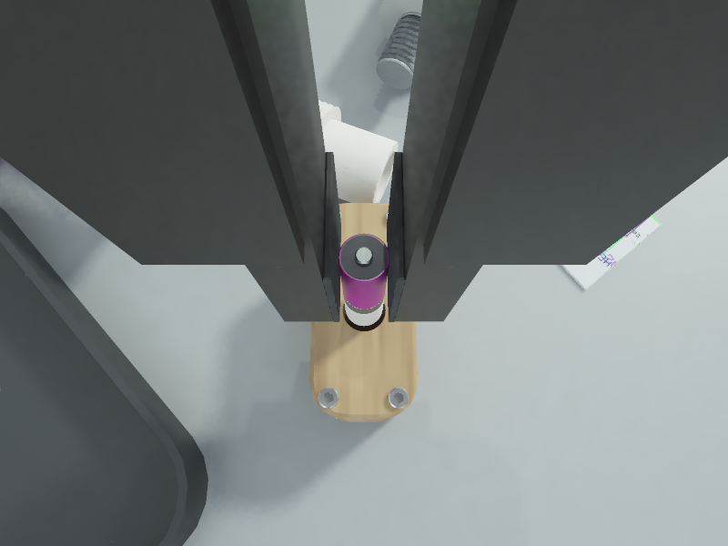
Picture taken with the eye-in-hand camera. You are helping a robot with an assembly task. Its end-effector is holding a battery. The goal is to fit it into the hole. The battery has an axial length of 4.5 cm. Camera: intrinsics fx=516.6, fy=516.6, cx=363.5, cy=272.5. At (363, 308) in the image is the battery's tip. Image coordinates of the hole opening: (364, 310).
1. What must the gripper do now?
It's lined up and straight, so slide it straight in.
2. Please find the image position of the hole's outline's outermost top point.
(364, 289)
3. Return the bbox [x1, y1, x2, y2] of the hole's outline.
[342, 289, 385, 331]
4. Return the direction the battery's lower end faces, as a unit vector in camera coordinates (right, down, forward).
[0.00, 0.30, 0.95]
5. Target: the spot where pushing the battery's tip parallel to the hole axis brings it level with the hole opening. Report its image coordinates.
(363, 308)
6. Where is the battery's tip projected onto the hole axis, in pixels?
(364, 310)
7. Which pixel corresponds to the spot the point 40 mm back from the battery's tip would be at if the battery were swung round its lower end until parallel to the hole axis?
(364, 263)
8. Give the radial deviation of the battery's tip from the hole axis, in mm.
1 mm
